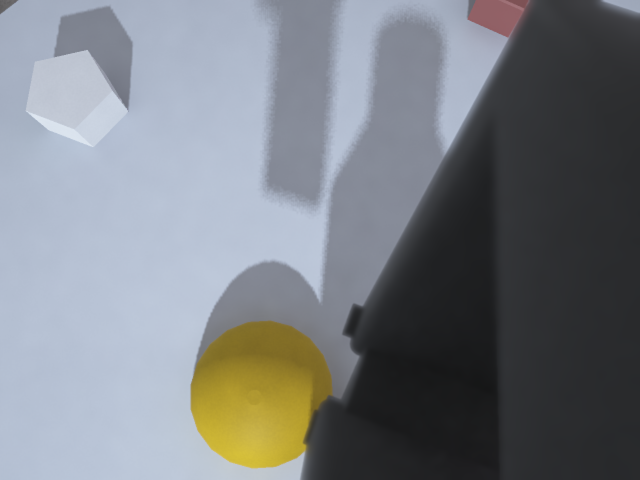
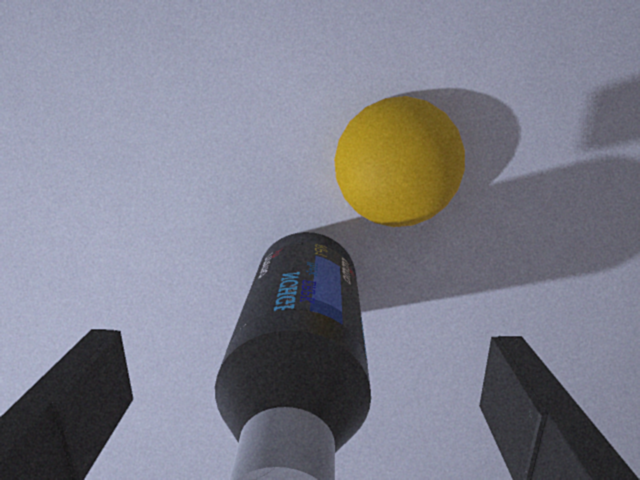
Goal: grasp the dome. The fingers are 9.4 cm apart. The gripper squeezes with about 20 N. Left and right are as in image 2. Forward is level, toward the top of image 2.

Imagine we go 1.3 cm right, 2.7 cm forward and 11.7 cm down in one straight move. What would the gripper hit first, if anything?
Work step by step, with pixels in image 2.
Path of the gripper's tip: (304, 368) to (342, 174)
Height above the table: 11.4 cm to -0.2 cm
After 9.2 cm, a finger hits the dome at (447, 179).
Answer: The dome
